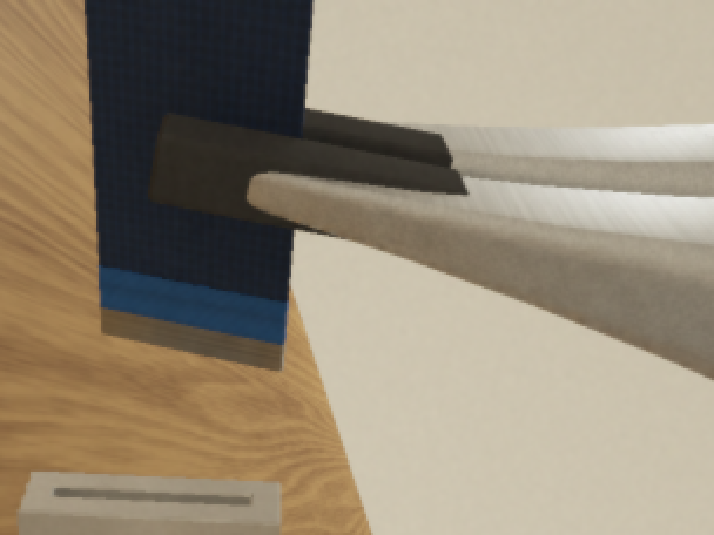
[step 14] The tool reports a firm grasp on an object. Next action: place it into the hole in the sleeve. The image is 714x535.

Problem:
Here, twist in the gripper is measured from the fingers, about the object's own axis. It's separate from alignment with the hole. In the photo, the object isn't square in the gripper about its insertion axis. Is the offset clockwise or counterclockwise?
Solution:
Clockwise

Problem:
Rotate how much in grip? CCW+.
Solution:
+17.3°

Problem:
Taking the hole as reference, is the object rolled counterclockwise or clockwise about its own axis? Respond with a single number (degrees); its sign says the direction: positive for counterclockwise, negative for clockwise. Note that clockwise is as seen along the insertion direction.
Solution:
-17.3

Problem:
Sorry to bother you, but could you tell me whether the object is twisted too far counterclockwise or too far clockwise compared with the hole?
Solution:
Clockwise

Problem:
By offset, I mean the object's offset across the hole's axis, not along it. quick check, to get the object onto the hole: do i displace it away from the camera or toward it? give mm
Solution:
toward the camera, 9.1 mm

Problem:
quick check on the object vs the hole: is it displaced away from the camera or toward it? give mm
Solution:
away from the camera, 9.1 mm

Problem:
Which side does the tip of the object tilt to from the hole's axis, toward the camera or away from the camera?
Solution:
Away

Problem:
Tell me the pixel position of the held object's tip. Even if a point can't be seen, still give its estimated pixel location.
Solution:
(190, 350)

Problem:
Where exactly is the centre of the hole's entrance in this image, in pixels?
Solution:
(151, 495)

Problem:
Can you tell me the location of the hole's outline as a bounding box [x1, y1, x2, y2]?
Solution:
[51, 486, 250, 504]

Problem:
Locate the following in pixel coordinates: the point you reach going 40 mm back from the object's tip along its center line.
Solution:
(194, 25)

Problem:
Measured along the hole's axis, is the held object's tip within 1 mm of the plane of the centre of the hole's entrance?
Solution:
No

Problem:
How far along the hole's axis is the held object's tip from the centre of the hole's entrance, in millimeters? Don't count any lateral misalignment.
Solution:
16.7 mm

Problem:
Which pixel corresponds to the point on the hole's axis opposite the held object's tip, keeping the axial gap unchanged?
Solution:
(150, 382)

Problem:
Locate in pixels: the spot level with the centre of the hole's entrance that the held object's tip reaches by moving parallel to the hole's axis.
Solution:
(188, 460)

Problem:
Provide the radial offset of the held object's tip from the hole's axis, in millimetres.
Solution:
10.4 mm
